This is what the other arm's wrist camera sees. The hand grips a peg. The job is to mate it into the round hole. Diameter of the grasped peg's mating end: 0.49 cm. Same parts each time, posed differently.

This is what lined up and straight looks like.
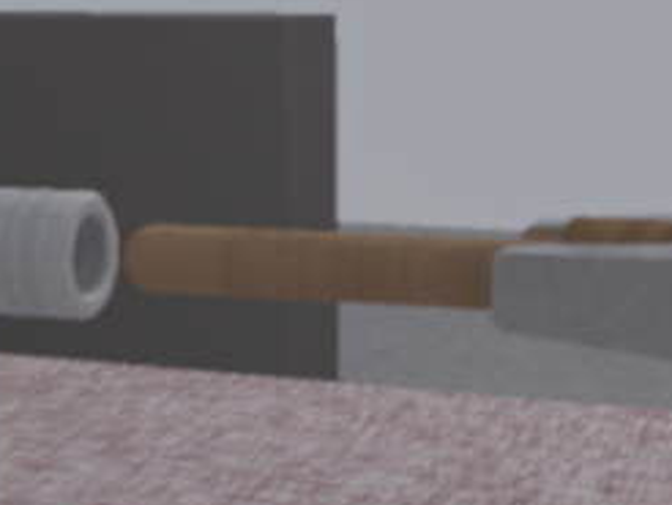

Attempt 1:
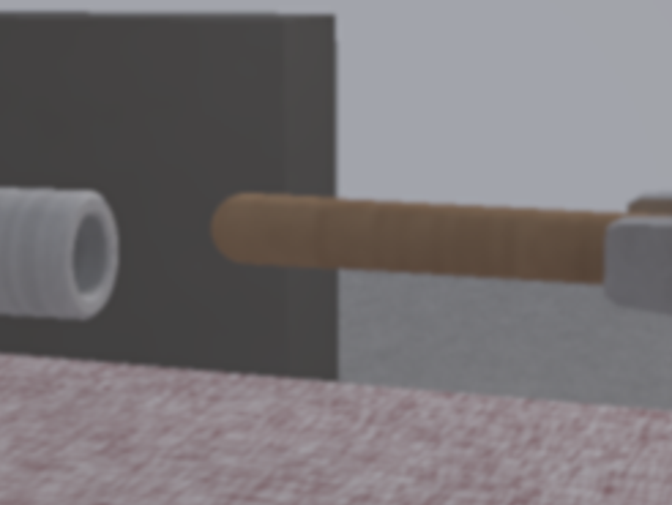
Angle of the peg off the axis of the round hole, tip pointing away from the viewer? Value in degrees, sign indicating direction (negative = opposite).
0

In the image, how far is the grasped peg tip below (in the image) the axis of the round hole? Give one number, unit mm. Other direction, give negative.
-2.5

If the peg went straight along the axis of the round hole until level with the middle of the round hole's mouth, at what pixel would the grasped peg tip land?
(82, 221)

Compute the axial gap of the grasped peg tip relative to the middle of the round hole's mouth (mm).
10.2 mm

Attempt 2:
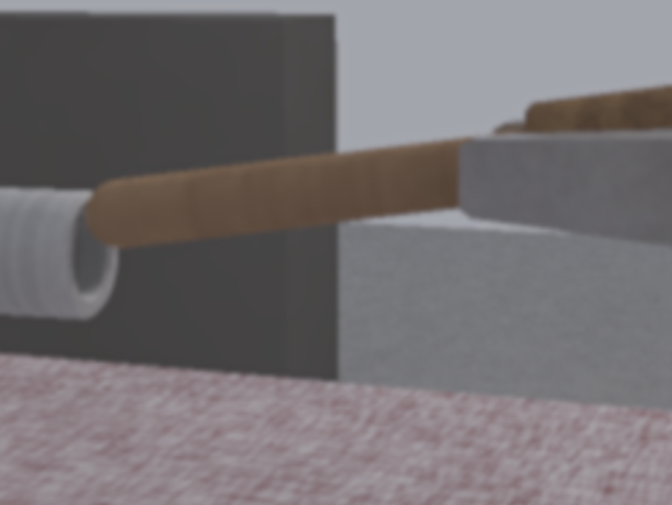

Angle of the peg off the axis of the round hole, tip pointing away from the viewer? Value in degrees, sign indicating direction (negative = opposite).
-4

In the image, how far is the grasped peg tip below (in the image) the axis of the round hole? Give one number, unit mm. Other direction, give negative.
-2.8

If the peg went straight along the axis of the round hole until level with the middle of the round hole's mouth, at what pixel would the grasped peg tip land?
(83, 217)

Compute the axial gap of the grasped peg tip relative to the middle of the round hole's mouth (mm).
0.4 mm

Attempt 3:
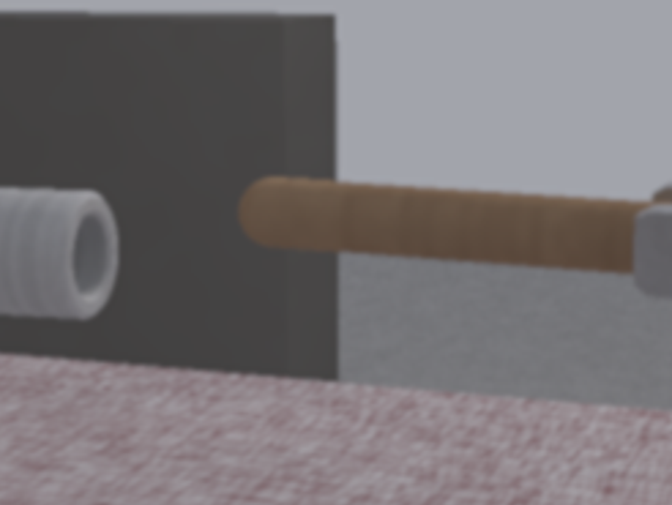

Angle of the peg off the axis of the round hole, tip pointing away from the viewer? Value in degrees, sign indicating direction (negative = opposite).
1

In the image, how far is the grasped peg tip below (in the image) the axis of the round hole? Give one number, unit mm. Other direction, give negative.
-3.8

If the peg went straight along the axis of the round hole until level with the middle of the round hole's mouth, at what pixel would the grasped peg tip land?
(86, 203)

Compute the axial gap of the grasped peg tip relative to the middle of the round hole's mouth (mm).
12.0 mm

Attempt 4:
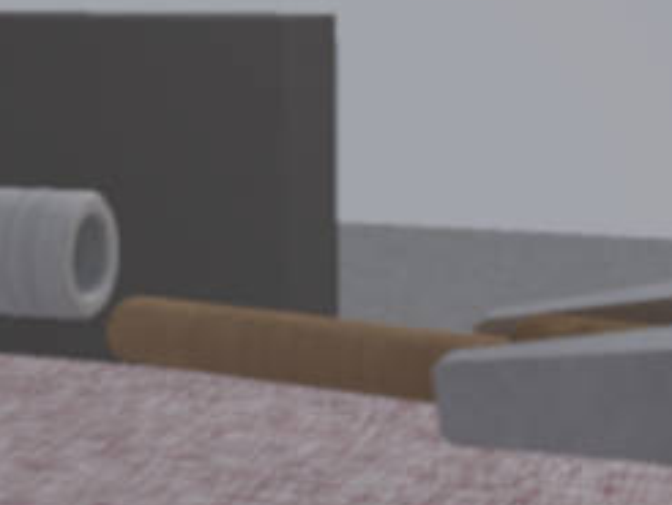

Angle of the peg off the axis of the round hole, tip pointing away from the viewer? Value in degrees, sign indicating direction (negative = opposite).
11

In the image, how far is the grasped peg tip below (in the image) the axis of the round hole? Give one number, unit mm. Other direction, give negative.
5.2

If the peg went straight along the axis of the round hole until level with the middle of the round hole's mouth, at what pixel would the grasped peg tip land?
(91, 325)

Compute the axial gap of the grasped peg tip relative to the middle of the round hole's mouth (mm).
1.7 mm

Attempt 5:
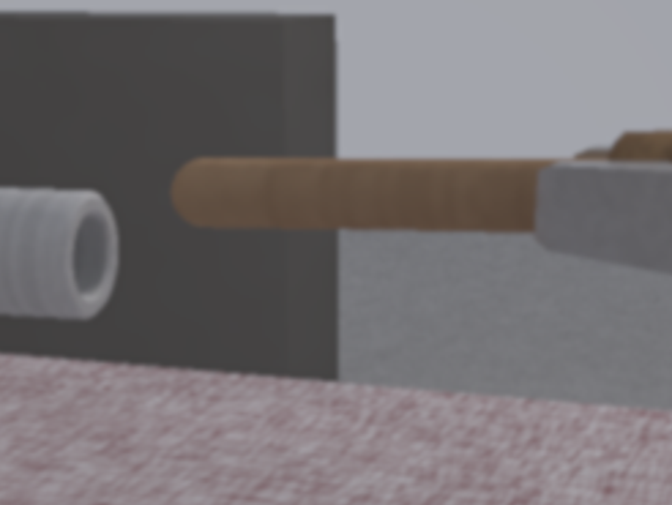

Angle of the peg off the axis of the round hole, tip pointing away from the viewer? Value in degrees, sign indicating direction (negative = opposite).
7

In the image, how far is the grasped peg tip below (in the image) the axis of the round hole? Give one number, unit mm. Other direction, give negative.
-4.9

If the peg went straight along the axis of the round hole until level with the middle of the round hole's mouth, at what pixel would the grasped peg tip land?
(88, 189)

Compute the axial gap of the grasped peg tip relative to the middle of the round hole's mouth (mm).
6.9 mm

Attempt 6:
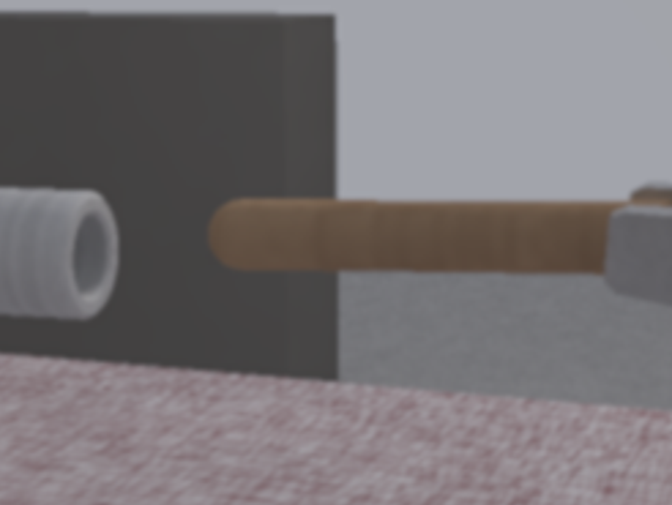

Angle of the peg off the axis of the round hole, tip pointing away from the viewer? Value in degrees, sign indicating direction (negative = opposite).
-2

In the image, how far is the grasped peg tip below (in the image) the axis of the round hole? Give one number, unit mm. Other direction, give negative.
-1.9

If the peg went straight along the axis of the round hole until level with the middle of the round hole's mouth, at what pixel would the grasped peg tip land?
(77, 228)

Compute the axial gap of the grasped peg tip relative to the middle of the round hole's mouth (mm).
10.3 mm

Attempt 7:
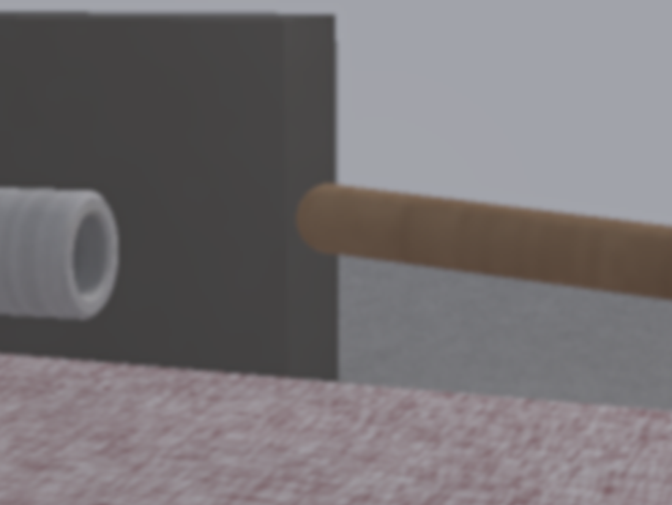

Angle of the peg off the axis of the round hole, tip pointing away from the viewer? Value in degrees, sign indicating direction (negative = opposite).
3

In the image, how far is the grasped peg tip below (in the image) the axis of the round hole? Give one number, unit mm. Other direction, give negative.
-3.6

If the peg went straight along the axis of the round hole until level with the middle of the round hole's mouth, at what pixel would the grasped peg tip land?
(92, 206)

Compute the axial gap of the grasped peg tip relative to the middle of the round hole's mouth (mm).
16.0 mm
